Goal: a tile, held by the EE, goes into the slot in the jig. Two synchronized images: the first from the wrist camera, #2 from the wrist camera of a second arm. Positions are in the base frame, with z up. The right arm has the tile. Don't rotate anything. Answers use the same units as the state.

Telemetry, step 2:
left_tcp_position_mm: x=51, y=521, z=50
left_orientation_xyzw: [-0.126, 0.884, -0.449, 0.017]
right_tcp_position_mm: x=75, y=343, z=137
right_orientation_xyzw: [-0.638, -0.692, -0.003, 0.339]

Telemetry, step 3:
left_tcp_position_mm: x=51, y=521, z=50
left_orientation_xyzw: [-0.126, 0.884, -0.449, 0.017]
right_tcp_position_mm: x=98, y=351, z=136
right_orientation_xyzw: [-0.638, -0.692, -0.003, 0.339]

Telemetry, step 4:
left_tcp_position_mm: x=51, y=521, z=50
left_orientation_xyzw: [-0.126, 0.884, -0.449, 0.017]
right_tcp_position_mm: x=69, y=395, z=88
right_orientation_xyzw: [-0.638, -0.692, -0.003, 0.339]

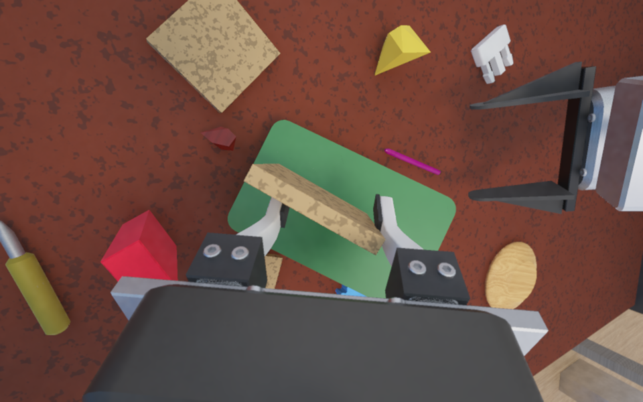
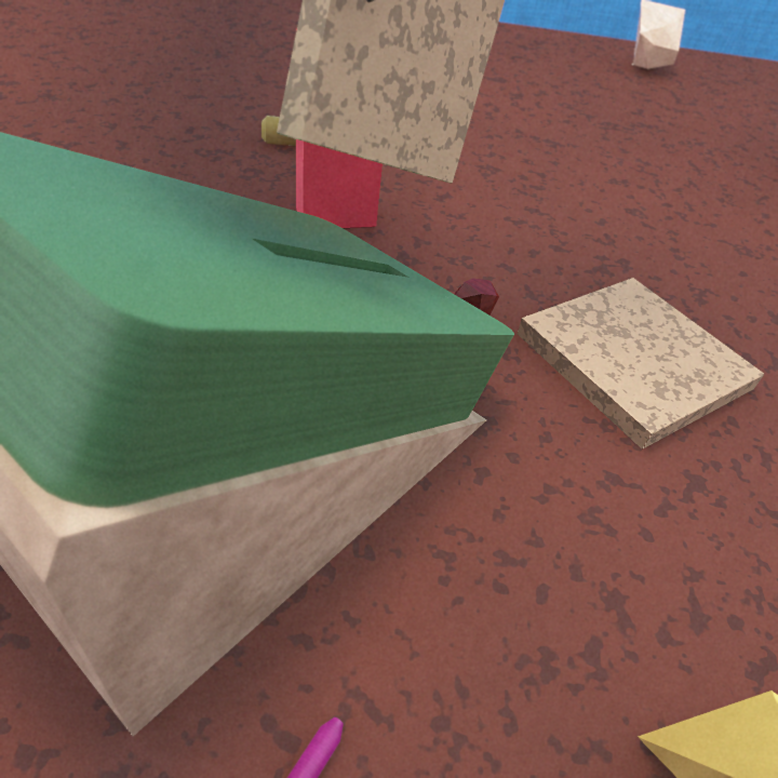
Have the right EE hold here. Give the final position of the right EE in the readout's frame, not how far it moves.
x=69, y=395, z=88
